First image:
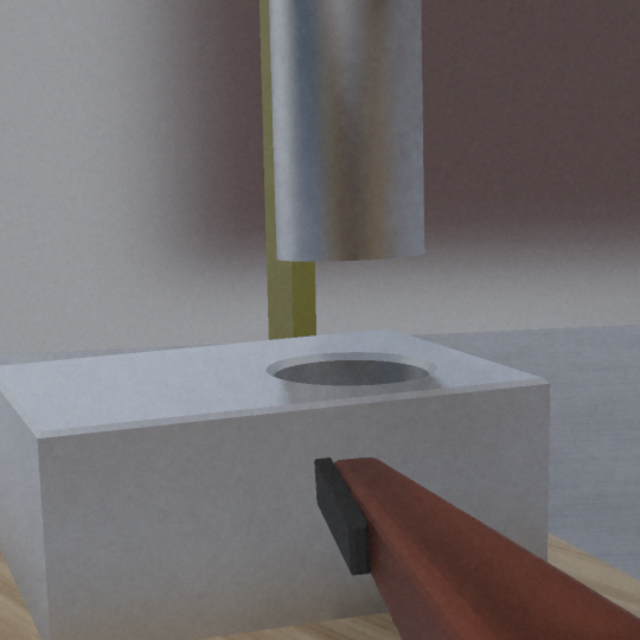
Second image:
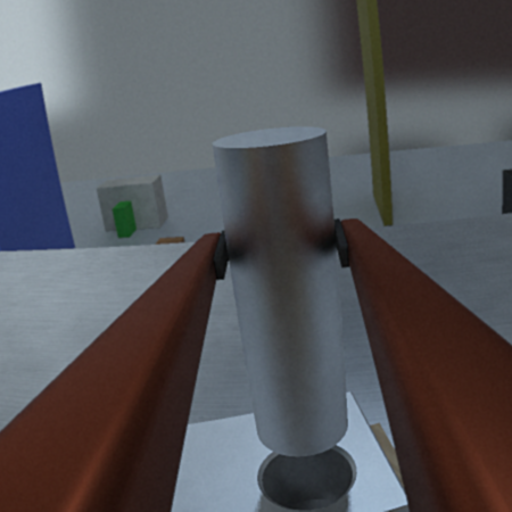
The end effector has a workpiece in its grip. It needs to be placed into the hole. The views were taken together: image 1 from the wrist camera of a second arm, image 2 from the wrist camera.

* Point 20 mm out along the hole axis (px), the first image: [348, 263]
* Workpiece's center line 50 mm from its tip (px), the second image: [285, 275]
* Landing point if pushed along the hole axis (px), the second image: [307, 472]

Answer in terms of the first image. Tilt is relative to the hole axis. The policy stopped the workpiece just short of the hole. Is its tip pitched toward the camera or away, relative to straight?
Its tip is pitched toward the camera.
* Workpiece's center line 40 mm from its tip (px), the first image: [344, 37]
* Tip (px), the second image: [302, 425]
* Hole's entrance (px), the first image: [350, 367]

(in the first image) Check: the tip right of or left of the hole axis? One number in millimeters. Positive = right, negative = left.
0.3
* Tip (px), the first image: [349, 255]
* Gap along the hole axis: 21.4 mm
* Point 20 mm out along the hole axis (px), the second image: [301, 430]
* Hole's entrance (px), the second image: [306, 473]
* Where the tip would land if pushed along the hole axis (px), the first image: [351, 367]
